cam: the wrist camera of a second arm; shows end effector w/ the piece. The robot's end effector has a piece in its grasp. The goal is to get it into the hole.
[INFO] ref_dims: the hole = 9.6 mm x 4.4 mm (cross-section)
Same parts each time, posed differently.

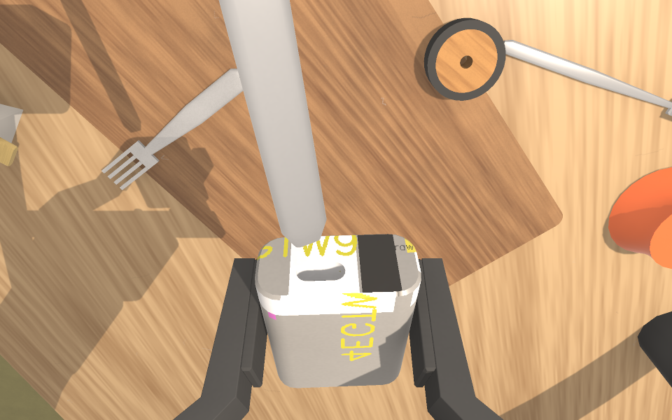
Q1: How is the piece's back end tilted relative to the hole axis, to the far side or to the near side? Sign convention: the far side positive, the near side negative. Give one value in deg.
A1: 5.5

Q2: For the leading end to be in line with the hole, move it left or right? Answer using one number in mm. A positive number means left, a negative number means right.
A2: -2

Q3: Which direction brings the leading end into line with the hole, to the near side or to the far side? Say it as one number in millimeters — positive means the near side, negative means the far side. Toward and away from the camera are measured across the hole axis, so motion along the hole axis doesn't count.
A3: 1

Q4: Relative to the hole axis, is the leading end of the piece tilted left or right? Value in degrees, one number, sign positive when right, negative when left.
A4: 5.4
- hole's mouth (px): (320, 271)

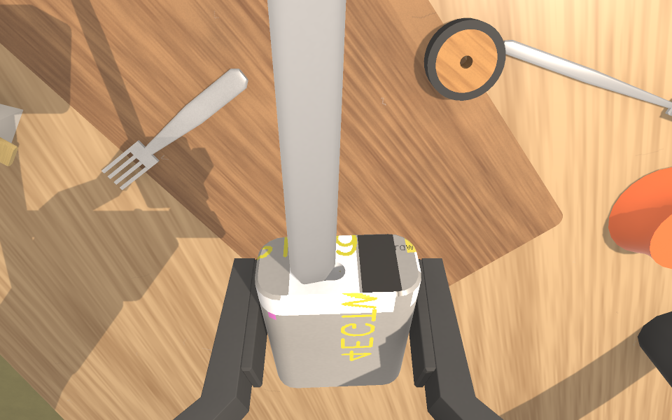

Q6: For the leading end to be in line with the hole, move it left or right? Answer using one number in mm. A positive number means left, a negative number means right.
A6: -2

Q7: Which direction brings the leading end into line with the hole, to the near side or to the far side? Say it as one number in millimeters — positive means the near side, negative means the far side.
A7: -2

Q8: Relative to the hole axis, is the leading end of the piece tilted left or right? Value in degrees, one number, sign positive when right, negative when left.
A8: -2.0
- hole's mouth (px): (320, 271)

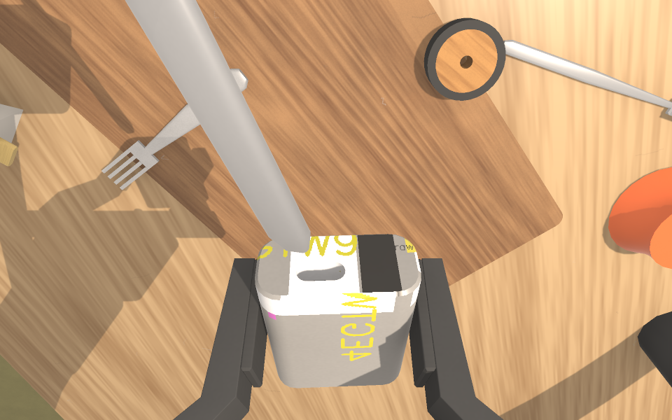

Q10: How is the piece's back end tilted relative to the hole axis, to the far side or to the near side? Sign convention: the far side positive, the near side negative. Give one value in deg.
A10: 2.6

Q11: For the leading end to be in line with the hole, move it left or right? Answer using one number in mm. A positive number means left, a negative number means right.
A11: -4

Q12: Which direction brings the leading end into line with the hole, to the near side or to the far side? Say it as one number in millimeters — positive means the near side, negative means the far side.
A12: 0

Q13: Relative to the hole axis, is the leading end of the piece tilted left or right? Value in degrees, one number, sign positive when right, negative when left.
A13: 15.6
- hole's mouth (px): (320, 271)

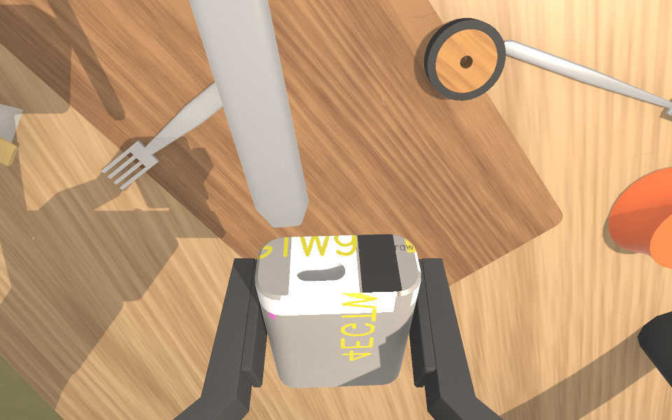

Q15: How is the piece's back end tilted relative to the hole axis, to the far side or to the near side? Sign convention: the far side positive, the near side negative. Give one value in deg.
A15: 4.5

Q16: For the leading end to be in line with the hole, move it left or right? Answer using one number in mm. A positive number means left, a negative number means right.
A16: -5

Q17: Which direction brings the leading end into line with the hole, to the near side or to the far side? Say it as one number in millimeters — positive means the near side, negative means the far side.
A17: -2

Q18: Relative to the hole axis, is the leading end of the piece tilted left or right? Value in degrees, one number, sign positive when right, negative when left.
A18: 5.4
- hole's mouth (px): (320, 271)

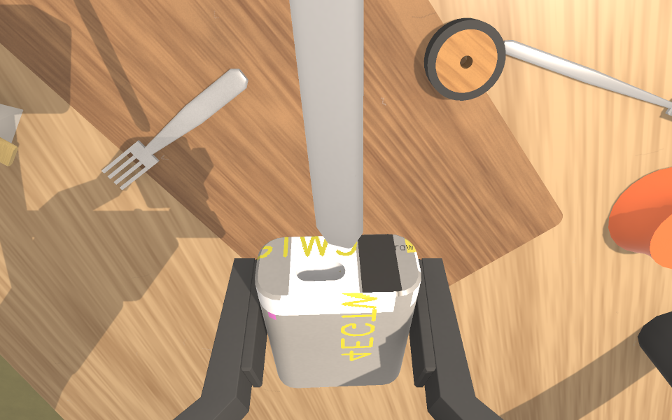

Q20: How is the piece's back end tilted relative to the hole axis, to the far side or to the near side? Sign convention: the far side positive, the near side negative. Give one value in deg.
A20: -1.0

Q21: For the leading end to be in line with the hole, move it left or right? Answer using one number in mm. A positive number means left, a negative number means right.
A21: 4

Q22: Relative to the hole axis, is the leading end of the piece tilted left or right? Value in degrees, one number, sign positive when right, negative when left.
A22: 2.1
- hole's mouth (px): (320, 271)

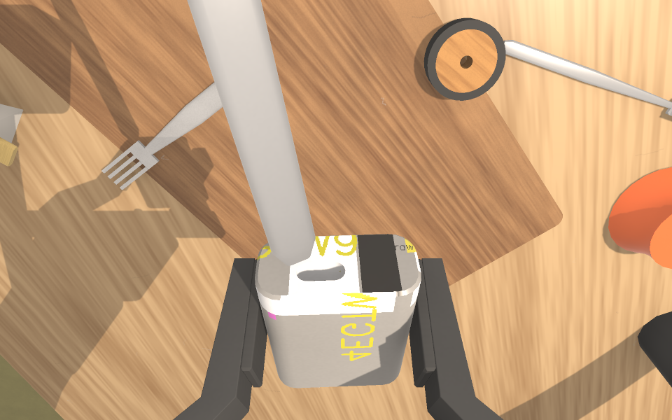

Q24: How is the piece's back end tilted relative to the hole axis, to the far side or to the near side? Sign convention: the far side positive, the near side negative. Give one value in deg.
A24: 5.9

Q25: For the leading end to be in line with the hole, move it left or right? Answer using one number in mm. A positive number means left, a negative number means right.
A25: -4

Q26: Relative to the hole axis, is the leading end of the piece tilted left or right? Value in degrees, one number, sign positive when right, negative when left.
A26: 6.6
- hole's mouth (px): (320, 271)

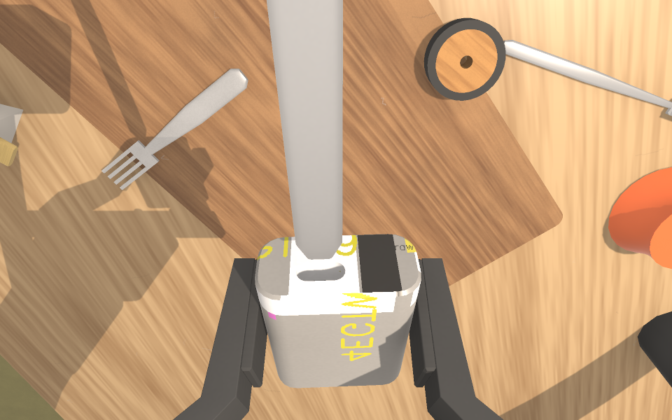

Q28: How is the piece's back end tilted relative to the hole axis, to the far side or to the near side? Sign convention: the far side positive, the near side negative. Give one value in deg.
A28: 0.0

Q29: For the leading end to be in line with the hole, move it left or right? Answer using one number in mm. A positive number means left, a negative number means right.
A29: 0

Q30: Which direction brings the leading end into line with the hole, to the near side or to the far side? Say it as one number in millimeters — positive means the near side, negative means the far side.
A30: 0

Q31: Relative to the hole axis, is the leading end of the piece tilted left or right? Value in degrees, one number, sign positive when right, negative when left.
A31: 0.0
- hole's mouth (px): (320, 271)

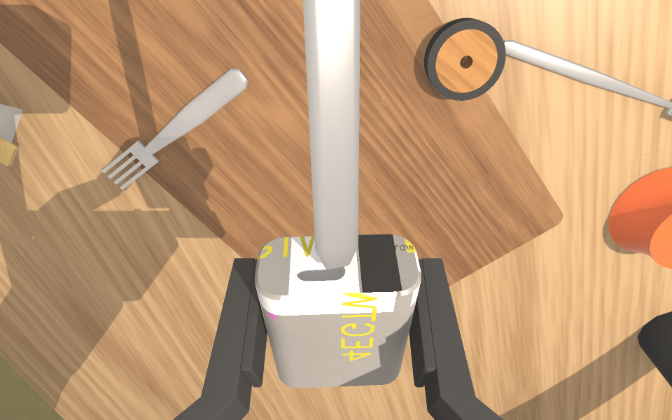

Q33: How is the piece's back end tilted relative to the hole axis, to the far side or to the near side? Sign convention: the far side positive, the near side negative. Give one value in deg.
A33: 17.4

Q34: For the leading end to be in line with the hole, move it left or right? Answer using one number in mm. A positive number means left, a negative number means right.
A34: 3

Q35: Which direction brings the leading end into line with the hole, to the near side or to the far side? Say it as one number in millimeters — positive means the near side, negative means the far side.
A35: 1
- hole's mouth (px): (320, 271)
